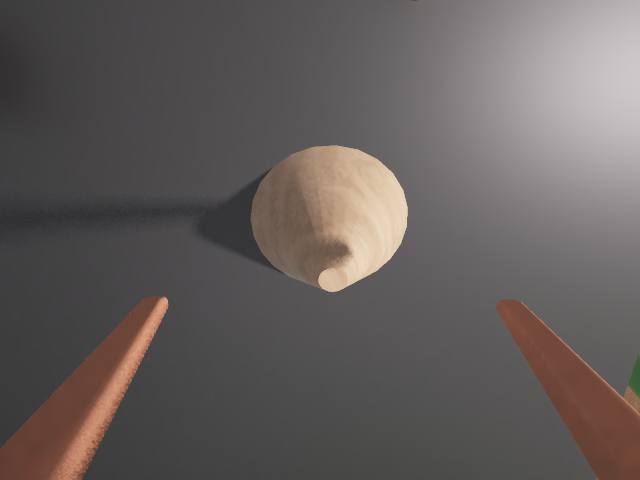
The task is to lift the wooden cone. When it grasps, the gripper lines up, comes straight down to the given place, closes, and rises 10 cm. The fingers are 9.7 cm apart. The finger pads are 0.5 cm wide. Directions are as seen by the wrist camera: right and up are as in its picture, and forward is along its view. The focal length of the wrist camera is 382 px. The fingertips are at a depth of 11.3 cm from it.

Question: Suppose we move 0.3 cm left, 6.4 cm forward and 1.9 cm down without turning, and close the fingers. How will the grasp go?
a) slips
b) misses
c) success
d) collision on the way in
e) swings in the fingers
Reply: b

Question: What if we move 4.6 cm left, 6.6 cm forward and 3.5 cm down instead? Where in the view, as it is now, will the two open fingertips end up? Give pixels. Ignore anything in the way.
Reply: [124, 354] and [333, 355]

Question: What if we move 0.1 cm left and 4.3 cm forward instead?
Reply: [208, 284] and [446, 286]

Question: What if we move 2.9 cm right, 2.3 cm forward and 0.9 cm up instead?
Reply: [275, 265] and [547, 268]

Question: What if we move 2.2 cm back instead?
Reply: [131, 316] and [538, 320]

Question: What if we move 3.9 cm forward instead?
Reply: [207, 285] and [451, 288]

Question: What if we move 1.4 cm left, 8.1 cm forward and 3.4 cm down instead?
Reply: [203, 342] and [395, 343]

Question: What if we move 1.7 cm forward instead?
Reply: [188, 293] and [473, 296]

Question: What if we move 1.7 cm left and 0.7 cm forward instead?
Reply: [121, 298] and [431, 301]
